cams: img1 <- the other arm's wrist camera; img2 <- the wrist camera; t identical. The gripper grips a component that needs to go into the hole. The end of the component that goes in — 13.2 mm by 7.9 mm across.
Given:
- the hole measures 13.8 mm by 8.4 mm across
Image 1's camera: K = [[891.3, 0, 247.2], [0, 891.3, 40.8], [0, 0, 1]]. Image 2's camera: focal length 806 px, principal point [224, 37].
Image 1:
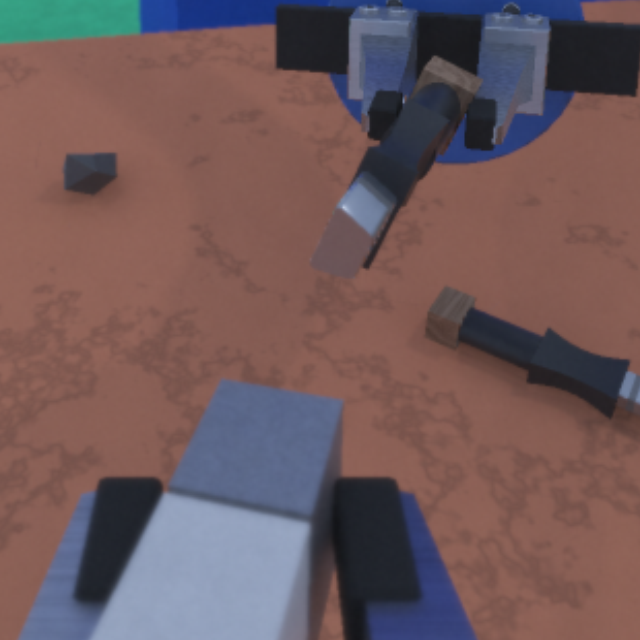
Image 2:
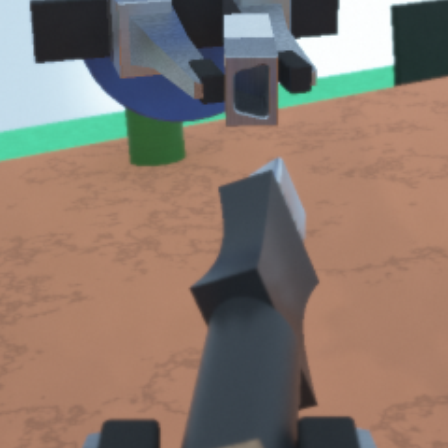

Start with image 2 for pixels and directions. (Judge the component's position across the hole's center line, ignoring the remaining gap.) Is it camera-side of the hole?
No.
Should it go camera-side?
Yes.
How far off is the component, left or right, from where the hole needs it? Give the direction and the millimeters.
2 mm right
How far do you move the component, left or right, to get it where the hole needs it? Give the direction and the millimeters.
2 mm left
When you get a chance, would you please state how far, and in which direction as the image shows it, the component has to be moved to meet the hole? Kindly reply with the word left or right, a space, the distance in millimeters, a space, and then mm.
left 2 mm
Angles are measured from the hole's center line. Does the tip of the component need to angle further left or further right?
Further left
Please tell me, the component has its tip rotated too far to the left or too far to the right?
Too far to the right.
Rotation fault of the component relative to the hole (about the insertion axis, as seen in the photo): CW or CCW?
CCW
